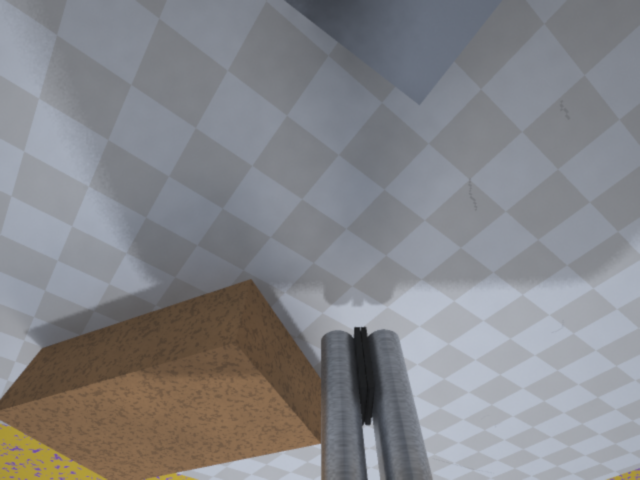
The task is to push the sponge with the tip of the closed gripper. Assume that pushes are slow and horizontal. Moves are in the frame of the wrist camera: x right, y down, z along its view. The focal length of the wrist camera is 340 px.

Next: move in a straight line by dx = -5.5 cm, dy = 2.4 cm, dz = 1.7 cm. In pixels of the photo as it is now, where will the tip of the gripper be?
[203, 397]

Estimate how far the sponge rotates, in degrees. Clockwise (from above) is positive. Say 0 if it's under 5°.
0

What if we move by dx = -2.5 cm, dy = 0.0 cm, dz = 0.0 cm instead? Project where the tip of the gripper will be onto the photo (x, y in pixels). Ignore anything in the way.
[280, 345]

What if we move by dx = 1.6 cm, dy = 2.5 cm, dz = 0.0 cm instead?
[408, 423]
